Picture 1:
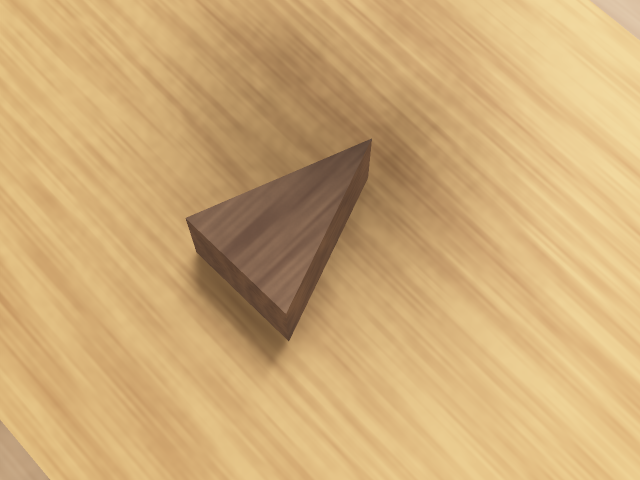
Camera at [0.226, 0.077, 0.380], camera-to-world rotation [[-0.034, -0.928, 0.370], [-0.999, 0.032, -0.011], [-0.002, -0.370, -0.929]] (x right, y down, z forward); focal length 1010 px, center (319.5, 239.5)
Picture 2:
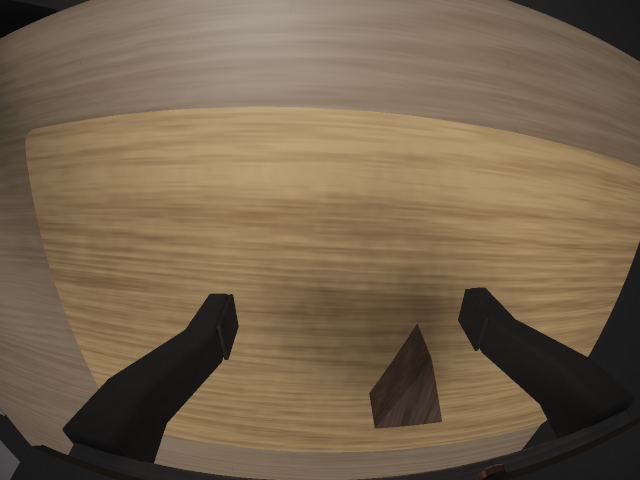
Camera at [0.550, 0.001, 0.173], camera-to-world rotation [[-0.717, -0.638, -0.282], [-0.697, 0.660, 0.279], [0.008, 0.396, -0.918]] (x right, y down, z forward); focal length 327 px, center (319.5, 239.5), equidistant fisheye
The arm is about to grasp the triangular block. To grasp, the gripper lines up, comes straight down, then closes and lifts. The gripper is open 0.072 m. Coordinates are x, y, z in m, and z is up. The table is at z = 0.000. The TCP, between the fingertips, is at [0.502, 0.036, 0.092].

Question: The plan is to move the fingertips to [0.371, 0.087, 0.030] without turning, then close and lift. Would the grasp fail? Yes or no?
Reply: No

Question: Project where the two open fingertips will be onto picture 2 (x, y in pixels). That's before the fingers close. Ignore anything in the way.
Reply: [365, 405] and [461, 395]

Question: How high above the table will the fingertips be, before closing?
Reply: 0.030 m

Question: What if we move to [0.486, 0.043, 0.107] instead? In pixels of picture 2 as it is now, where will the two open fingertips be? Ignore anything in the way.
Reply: [254, 382] and [482, 369]

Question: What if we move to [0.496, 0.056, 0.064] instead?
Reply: [232, 306] and [406, 304]

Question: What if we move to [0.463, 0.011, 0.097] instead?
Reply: [379, 344] and [559, 323]

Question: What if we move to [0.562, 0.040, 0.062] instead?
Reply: [130, 172] and [318, 161]
